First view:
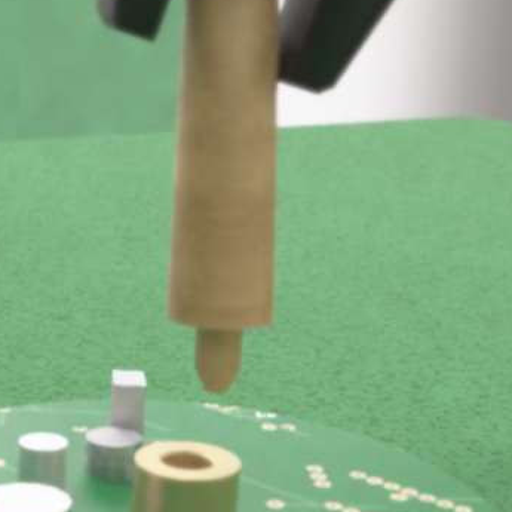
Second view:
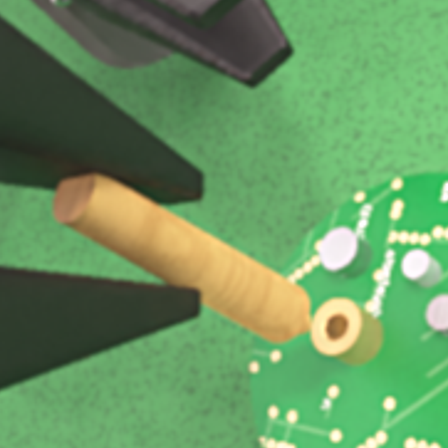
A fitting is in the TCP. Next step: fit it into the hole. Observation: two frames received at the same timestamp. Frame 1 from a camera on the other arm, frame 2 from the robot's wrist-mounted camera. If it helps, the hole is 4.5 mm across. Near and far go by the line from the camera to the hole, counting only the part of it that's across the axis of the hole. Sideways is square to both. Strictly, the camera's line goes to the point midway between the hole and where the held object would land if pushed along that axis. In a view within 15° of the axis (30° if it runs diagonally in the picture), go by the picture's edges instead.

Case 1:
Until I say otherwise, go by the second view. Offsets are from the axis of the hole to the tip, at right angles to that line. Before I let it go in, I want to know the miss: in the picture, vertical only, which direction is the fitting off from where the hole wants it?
Down

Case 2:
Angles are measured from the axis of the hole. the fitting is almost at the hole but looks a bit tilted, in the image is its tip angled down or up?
its tip is angled down.

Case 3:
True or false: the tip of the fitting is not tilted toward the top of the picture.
True

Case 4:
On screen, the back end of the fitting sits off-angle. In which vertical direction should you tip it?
Down
